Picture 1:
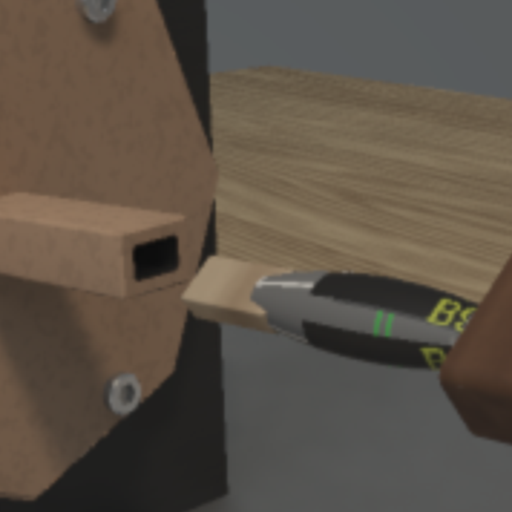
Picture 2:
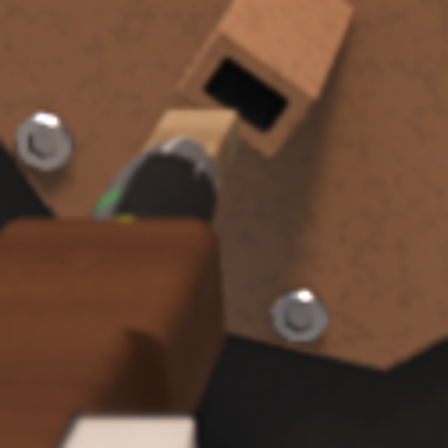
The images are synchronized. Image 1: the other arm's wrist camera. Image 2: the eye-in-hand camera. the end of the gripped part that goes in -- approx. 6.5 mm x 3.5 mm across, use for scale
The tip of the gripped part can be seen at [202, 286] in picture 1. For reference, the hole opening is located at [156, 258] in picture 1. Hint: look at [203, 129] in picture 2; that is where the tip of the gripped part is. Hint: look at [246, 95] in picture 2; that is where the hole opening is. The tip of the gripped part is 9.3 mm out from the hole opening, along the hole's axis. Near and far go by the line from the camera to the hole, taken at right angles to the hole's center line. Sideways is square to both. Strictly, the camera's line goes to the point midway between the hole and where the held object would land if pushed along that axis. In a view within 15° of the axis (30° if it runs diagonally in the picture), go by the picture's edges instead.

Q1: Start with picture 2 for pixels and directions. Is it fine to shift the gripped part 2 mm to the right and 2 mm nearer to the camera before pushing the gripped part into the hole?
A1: No. Roll the gripped part 38° clockwise, as seen from its back end. Then make that move, and slide it straight in.
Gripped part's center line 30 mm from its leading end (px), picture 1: [421, 328]
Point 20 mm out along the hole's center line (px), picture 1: [284, 280]
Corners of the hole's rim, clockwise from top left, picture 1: [131, 245], [177, 233], [179, 269], [134, 282]
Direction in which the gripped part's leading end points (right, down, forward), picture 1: [-0.61, -0.19, 0.77]
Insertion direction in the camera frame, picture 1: [-0.61, -0.19, 0.77]
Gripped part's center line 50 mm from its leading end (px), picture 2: [82, 344]
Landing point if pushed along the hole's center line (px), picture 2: [220, 99]
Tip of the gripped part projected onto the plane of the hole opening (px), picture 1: [146, 275]
